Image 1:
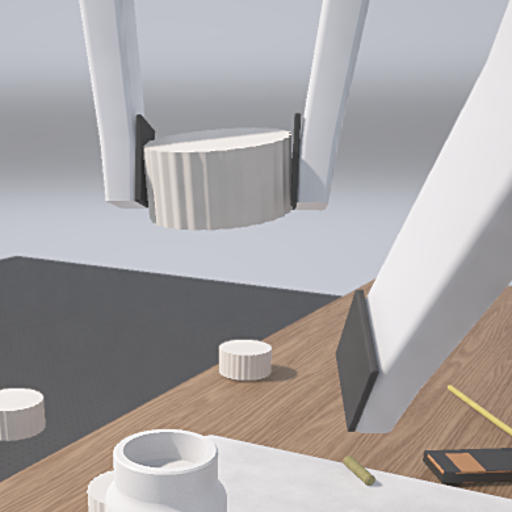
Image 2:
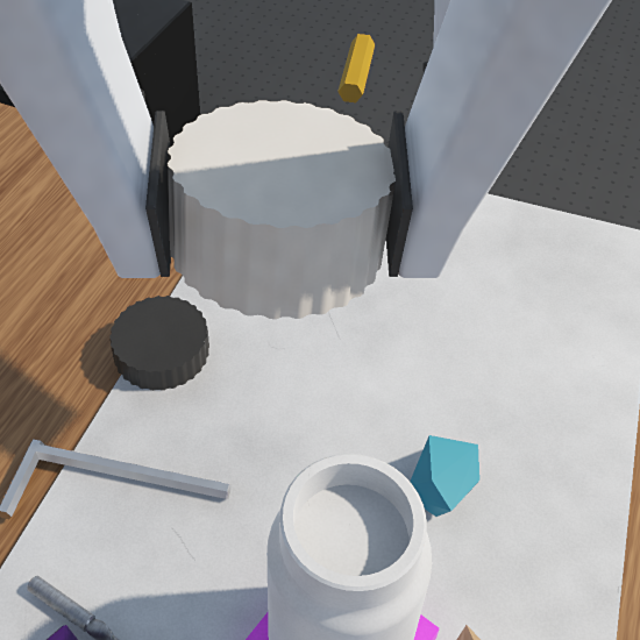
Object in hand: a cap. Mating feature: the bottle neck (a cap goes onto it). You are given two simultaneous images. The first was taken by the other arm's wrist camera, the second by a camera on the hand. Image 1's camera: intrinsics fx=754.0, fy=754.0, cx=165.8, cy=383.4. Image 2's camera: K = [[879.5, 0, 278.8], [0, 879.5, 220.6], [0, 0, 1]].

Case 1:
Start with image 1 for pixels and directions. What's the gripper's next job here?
Tilt the cap's top 4.2° right and 5.9° away from the camera, pivoting on its leading end. Shift the cap 18.4 mm left and 16.5 mm away from the camera. Then slide it straight on.
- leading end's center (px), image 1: (220, 211)
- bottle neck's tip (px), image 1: (165, 449)
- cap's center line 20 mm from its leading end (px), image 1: (216, 145)
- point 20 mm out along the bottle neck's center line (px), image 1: (165, 399)
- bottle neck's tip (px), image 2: (353, 516)
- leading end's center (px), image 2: (276, 245)
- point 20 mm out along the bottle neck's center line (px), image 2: (357, 477)
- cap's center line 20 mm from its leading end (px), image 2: (282, 165)
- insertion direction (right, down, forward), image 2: [0.00, 0.72, 0.69]
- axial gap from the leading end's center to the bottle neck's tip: 88.9 mm
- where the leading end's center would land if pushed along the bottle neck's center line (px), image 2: (276, 469)
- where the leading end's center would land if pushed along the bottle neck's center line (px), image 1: (216, 469)
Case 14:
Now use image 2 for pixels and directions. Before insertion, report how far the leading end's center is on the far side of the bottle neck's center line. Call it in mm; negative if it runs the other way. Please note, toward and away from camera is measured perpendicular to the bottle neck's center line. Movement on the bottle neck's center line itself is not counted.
12.4
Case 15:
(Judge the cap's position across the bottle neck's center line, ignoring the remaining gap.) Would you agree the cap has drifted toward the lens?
No
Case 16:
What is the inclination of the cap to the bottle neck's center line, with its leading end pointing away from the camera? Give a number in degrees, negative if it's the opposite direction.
-6.6
